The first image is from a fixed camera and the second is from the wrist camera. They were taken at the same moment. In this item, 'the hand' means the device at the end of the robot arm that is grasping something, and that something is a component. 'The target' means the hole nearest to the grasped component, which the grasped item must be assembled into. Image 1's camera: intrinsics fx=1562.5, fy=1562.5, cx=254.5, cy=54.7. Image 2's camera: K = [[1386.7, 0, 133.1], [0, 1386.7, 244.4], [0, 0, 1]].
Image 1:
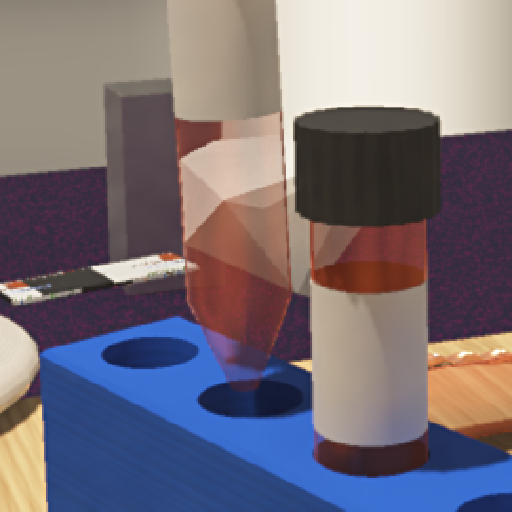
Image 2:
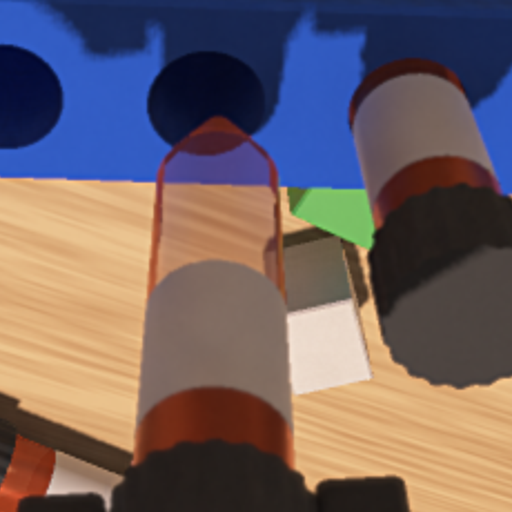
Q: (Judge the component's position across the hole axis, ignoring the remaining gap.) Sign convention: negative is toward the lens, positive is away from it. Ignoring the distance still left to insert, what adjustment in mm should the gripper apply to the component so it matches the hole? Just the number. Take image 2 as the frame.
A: -3
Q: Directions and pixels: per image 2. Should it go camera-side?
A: Yes.
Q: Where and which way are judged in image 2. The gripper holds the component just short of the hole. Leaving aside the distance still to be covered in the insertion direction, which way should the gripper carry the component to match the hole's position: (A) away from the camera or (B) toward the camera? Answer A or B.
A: B
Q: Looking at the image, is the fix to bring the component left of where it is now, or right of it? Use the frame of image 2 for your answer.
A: The fix is to bring it left.
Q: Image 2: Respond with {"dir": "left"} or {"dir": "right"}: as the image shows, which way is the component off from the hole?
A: {"dir": "right"}
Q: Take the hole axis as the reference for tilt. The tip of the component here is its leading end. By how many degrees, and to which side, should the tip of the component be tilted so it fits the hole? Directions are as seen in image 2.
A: 2° to the left
